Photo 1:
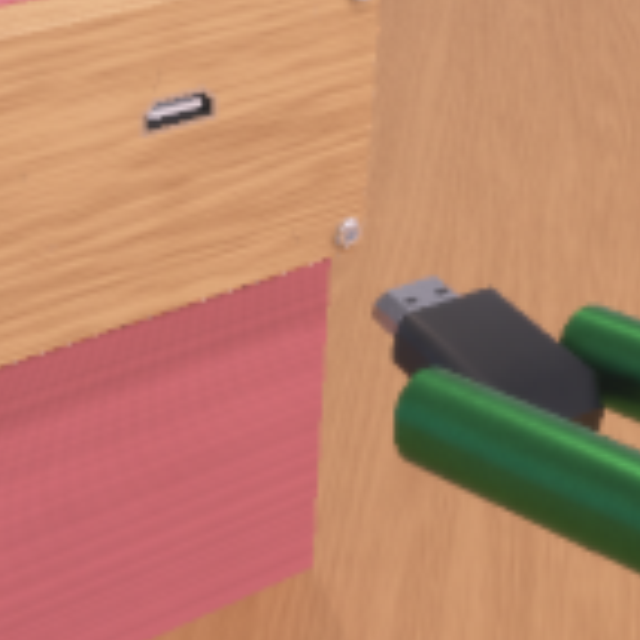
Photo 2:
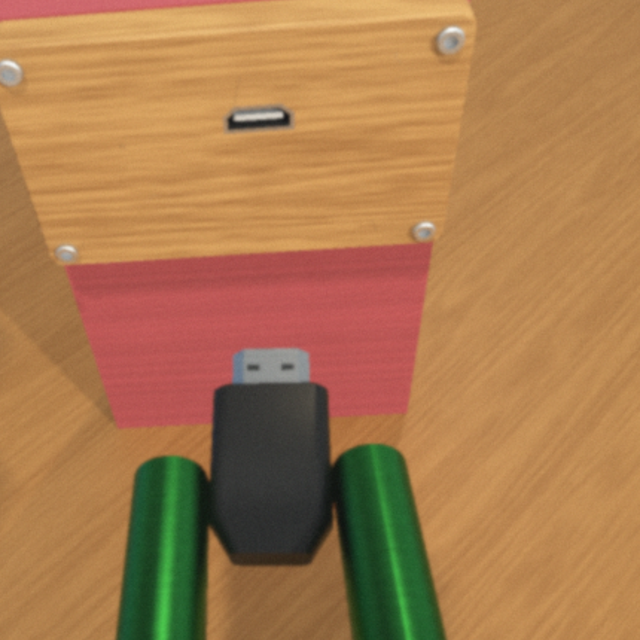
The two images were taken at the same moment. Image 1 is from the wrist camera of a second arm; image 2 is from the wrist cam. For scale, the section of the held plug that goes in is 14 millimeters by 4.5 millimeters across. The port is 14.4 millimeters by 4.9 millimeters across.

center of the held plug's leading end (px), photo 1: [407, 293]
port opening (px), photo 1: [179, 110]
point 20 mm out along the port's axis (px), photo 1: [244, 149]
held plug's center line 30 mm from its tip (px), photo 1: [528, 399]
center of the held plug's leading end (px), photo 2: [271, 354]
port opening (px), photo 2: [258, 118]
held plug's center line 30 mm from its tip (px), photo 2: [270, 506]
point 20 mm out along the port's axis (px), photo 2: [261, 172]
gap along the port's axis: 63.9 mm
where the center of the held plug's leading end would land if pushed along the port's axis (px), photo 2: [260, 149]
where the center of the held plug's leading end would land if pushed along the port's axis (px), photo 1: [179, 152]
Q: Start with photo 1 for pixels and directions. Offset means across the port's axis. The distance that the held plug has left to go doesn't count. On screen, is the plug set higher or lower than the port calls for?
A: lower
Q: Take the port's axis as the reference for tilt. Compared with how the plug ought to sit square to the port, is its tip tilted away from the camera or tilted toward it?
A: Toward it
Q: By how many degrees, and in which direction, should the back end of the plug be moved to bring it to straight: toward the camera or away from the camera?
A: 3°, toward the camera
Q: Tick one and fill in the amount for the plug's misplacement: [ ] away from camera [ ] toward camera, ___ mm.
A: Away from camera, 5.2 mm
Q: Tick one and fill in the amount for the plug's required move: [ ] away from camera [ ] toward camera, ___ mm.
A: Toward camera, 5.2 mm
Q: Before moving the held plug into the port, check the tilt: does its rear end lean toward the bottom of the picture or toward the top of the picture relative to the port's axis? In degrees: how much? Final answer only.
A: down, 7°
